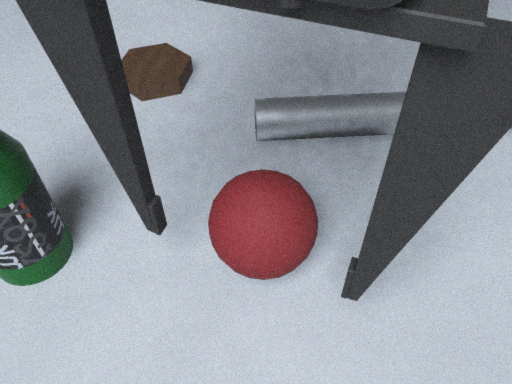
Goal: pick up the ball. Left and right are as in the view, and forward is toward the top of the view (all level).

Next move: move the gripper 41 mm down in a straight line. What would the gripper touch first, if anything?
The table
